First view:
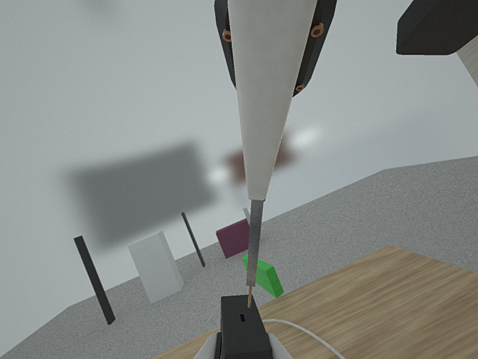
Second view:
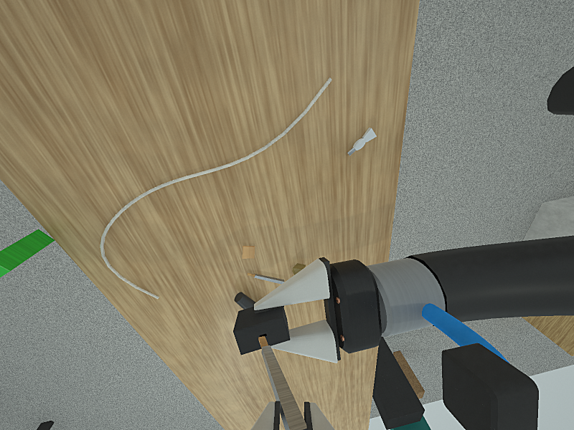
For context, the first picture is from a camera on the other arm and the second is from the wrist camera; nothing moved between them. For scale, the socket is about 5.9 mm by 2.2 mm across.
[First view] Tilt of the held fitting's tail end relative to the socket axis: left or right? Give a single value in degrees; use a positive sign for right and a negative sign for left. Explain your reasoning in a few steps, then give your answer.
Tip at (249, 303)
50 mm back along its center line: (256, 221)
If it were straight, that would be at (250, 214)
The difference has a component of 5.1 px right
At about 1.87 px/mm, that's 5.1 / 1.87 = 2.7 mm
Its tail end leans asin(2.7 / 50) = 3° that way, so its tip points left
Answer: 3

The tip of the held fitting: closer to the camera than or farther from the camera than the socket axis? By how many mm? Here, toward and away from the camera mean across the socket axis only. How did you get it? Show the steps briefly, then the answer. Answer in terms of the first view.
The first view: tip at (249, 303), socket at (242, 317)
The second view: tip at (261, 337), socket at (263, 335)
Let g be the gap along the axis, d the offset away from the first view's camera, and s the offset to the right in the first view
s ≈ 3.8 mm
In the first view it looks 6.4 mm out along the axis: 0.81 g + 0.58 d - 0.01 s = 6.4
In the second view it looks -1.2 mm across the axis (right is positive): -0.99 d - 0.13 s = -1.2
Solving: g = 7.4 mm, d = 0.7 mm
Answer: Farther, 0.7 mm

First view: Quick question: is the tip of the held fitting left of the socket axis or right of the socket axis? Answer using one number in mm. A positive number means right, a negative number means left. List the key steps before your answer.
Tip at (249, 303), socket at (242, 317)
Gap along the axis ≈ 7.4 mm
Pushed straight in, it lands at (249, 317)
Its miss has a component of 6.7 px right
Scale that way ≈ 1.78 px/mm
Offset = 6.7 / 1.78 = 3.8 mm
Answer: 3.8

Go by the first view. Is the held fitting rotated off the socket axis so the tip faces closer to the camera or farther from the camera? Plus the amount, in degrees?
Farther, 15 degrees
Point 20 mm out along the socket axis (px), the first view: (242, 281)
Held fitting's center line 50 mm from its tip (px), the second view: (281, 389)
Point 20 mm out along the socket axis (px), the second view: (262, 354)
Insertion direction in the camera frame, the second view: [-0.08, -0.11, 0.99]
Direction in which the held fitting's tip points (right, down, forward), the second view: [-0.32, -0.03, 0.95]
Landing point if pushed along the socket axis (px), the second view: (261, 331)

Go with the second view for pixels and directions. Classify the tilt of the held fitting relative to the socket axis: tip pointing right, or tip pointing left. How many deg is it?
Left, 14 degrees

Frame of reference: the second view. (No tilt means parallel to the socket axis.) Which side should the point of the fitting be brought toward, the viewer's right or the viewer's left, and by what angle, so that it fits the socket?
The viewer's right, 14°

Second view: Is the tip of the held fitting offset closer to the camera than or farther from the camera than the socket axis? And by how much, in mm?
Closer, 3.6 mm

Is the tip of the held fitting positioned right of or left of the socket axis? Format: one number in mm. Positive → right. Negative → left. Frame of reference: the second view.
-1.2

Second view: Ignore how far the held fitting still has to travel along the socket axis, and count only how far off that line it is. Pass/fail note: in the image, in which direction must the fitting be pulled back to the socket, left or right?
Right

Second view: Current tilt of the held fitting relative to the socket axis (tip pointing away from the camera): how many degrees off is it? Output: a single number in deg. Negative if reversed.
5
